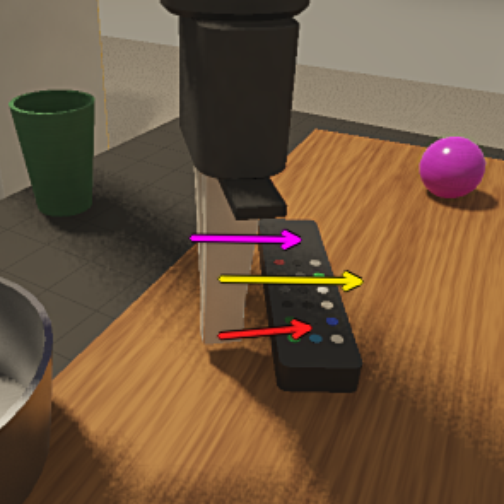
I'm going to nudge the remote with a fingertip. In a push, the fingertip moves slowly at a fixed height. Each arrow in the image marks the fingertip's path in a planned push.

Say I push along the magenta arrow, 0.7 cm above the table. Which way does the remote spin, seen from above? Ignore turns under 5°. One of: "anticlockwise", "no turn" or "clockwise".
clockwise
